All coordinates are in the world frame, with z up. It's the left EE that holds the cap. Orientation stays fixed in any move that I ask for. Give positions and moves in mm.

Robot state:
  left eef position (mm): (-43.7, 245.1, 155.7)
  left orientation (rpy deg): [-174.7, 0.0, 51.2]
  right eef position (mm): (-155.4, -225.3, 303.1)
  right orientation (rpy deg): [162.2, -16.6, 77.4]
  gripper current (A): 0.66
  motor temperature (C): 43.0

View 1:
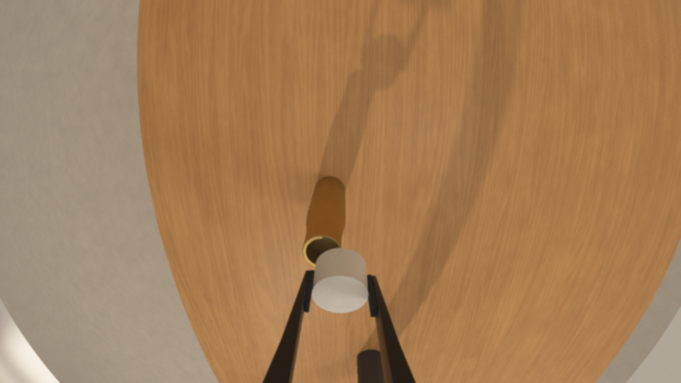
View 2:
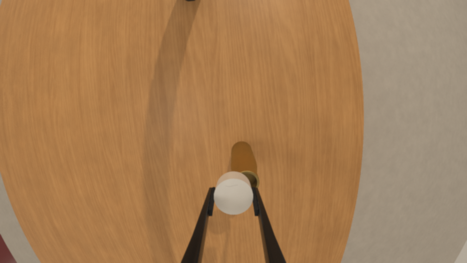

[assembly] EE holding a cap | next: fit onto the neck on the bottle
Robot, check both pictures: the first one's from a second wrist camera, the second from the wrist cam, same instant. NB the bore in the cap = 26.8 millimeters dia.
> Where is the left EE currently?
(-43.7, 245.1, 155.7)
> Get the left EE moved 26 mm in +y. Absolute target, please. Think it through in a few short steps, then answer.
Now at (-43.7, 245.1, 155.7)
Move by (0.0, 26.0, 0.0)
x: -43.7 + 0.0 = -43.7
y: 245.1 + 26.0 = 271.1
z: 155.7 + 0.0 = 155.7
Answer: (-43.7, 271.1, 155.7)
